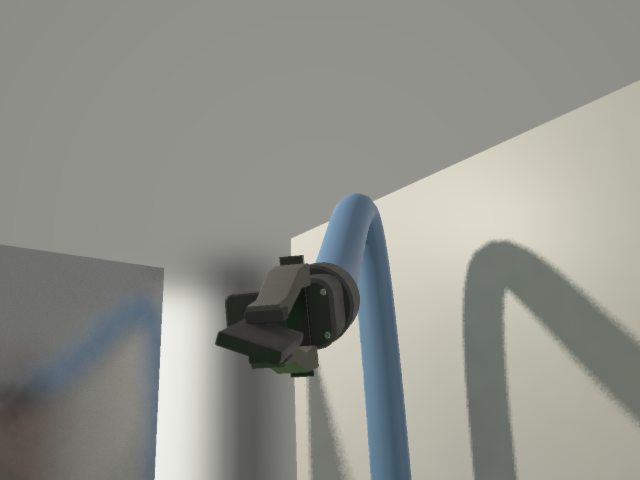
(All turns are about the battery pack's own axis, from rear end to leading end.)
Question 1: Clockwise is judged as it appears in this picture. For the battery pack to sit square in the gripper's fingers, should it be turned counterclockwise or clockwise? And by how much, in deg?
21.5° counterclockwise
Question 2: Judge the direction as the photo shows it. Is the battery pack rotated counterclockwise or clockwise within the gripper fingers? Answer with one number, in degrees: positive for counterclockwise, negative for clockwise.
-21.5
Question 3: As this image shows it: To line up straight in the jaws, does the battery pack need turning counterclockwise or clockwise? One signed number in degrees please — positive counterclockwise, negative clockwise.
21.5
